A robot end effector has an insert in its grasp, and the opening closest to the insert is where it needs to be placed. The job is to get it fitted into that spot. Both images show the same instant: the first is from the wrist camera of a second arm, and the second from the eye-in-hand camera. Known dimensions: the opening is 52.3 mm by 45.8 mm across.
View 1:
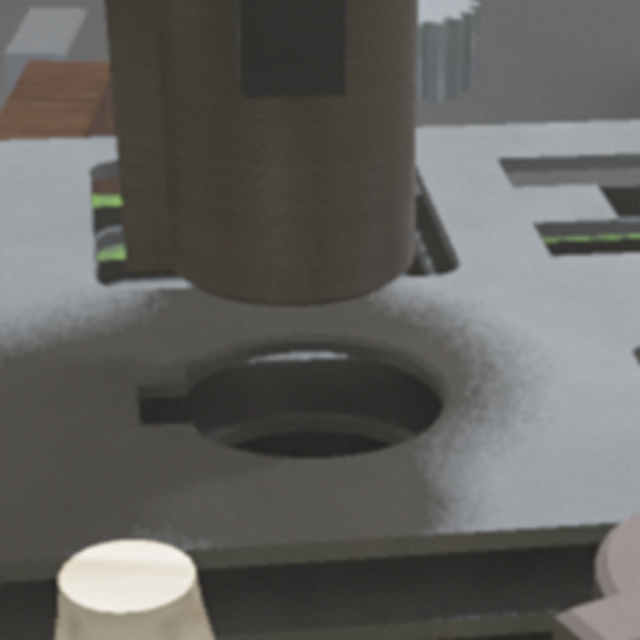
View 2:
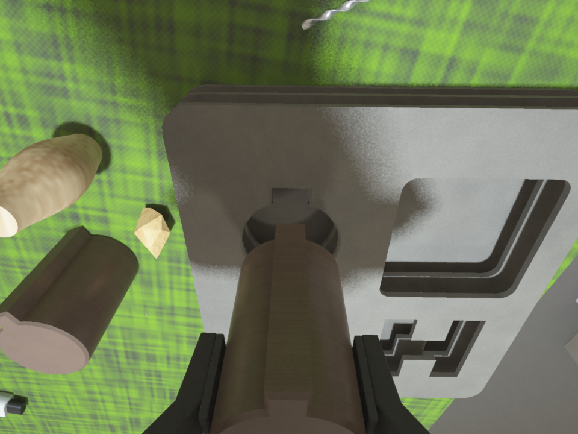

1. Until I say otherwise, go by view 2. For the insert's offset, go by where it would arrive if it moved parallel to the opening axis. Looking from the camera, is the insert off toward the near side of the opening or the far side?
Near side

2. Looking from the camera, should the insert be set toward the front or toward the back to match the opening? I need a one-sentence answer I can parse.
It should be set toward the back.
